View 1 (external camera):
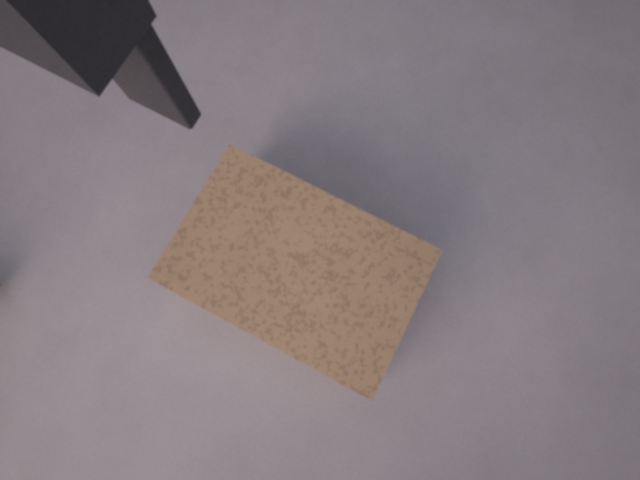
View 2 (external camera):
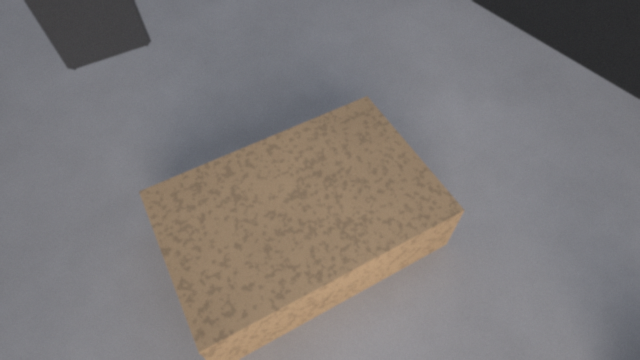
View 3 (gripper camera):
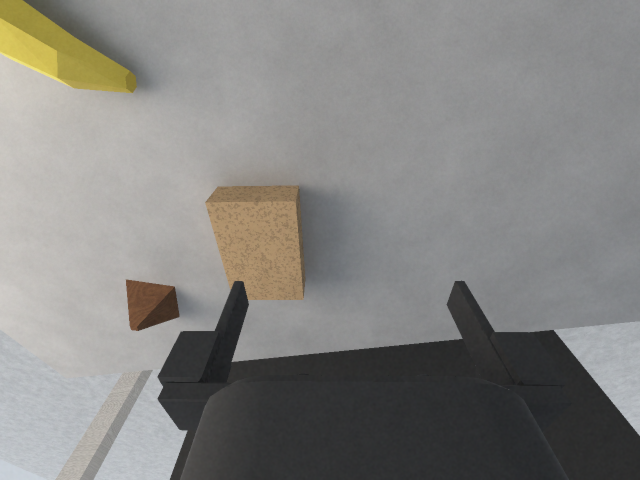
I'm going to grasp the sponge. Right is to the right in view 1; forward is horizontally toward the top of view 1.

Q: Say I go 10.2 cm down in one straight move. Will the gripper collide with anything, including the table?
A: Yes.
